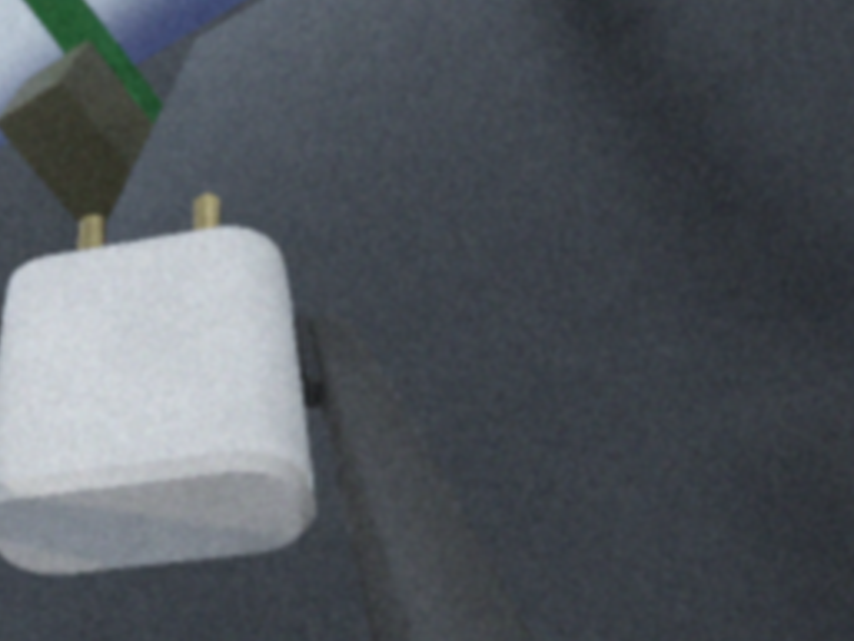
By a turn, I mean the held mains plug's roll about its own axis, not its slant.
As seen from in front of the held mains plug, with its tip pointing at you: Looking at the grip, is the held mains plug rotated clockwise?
Yes

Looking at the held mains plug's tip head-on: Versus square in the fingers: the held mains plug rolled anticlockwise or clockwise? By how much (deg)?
Clockwise, 14°

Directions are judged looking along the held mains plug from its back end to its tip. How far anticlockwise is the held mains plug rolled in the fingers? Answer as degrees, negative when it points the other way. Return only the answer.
14

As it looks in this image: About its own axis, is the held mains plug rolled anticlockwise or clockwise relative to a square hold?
Anticlockwise
